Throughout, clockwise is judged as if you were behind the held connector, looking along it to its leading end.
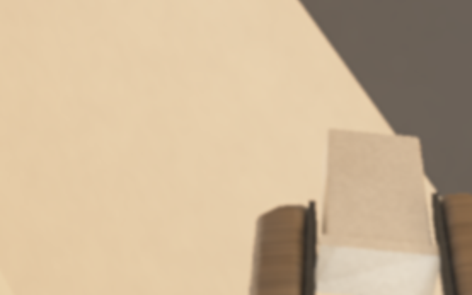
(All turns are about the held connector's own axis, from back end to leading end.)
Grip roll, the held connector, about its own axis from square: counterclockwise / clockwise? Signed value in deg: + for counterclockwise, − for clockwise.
-11.2

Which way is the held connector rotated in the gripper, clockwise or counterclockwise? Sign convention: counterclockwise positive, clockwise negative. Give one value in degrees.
-11.2
